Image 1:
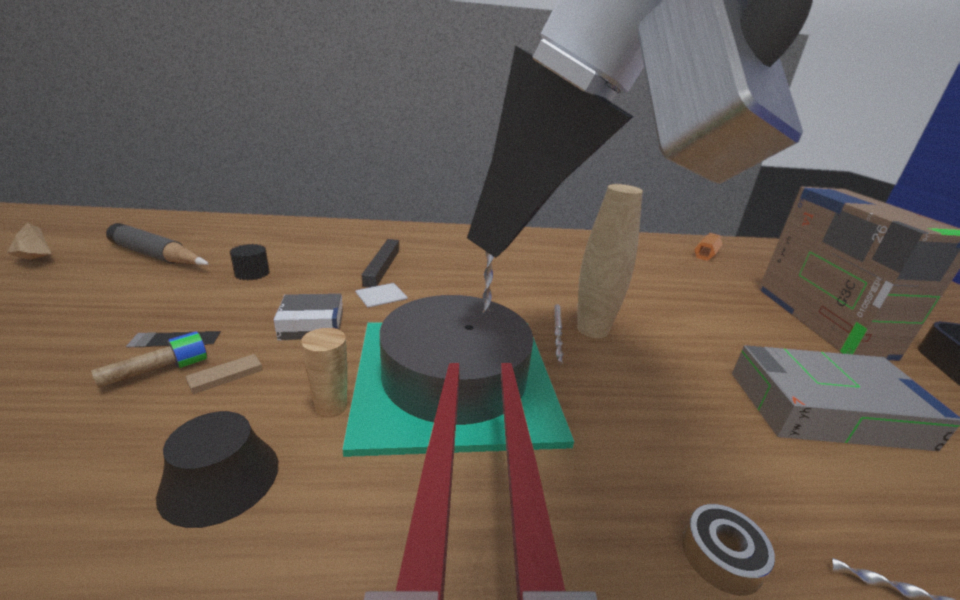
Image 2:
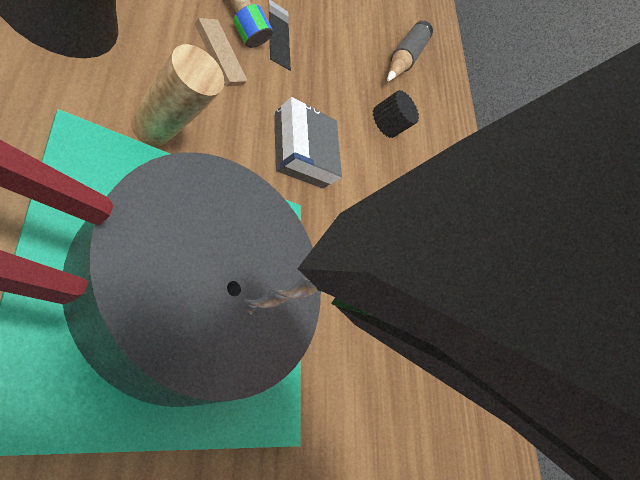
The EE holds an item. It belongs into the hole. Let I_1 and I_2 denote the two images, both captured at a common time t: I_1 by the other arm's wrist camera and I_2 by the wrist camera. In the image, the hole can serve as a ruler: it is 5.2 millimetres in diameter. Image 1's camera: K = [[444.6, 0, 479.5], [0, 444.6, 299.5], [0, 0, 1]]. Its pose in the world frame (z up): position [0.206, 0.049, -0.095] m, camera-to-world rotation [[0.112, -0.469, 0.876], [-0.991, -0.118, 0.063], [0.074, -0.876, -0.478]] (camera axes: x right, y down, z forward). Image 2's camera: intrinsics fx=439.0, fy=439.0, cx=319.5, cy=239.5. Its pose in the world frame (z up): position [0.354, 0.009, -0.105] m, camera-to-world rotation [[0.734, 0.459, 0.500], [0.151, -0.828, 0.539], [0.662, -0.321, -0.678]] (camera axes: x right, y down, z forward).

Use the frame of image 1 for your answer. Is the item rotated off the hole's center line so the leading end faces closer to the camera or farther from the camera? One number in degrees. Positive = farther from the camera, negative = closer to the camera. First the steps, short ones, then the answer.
If it were straight, the item would be seen about 60° from end-on
It's seen about 65° from end-on
Its back end leans 65 - 60 = 5° farther from the camera, so its leading end points closer to the camera
Answer: -5
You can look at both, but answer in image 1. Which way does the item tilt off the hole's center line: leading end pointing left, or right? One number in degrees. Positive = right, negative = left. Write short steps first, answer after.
Leading end at [486, 312]
20 mm back along its center line: [488, 277]
If it were straight, that would be at [489, 278]
The difference has a component of 0.9 px left
At about 1.94 px/mm, that's 0.9 / 1.94 = 0.5 mm
Its back end leans asin(0.5 / 20) = 1° that way, so its leading end points right
Answer: +1
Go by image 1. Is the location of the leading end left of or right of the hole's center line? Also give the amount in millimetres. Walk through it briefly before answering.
Leading end at [486, 312], hole at [469, 327]
Gap along the axis ≈ 10.3 mm
Pushed straight in, it lands at [484, 328]
Its miss has a component of 15.5 px right
Scale that way ≈ 1.83 px/mm
Offset = 15.5 / 1.83 = 8.5 mm
Answer: 8.5 mm right
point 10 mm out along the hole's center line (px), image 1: [470, 311]
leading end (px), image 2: [247, 306]
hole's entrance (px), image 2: [234, 288]
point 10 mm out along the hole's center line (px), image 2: [251, 280]
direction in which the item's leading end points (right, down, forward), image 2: [-0.72, 0.31, 0.62]
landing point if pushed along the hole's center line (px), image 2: [229, 313]
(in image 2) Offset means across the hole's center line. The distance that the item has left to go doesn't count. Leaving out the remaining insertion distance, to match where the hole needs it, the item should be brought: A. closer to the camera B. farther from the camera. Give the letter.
B
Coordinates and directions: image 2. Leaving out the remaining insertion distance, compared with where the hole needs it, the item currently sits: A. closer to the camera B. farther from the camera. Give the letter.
A
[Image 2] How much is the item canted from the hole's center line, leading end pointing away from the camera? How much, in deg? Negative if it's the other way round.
-5
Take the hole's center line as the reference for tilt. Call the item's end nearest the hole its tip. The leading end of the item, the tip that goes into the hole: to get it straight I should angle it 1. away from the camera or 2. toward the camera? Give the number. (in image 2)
1
